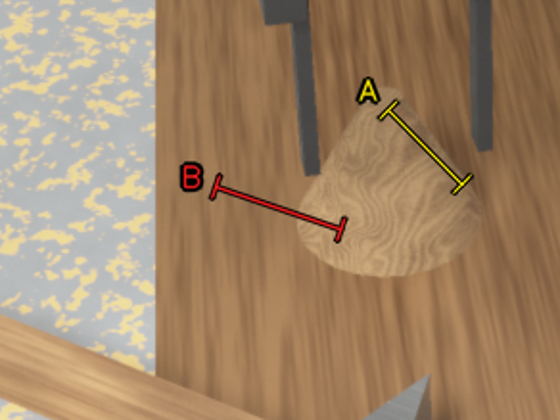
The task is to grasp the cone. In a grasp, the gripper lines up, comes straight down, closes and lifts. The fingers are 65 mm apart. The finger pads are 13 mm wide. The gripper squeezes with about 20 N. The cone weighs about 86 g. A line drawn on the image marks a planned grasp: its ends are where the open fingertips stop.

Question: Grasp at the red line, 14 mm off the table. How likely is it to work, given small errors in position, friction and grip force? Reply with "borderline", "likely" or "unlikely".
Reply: unlikely
